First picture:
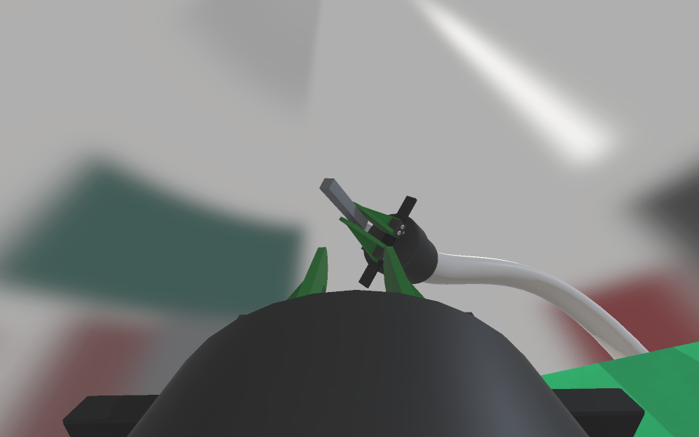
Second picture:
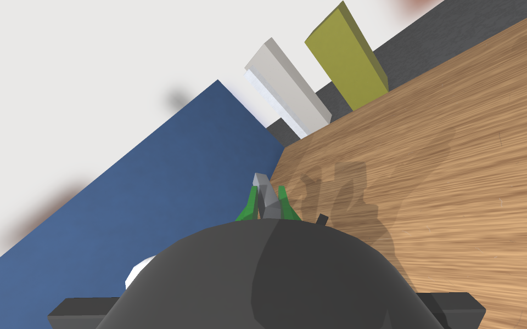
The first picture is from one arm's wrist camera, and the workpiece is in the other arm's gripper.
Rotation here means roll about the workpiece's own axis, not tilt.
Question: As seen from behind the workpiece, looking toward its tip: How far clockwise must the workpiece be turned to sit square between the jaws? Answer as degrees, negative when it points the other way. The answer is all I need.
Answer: -15
